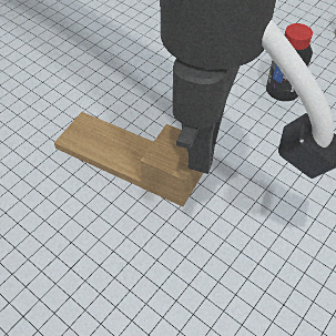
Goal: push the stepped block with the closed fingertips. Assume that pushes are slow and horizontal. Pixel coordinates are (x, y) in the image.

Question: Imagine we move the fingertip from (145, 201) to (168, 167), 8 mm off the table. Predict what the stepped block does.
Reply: It slides, and turns counterclockwise by about 25° (seen from above).
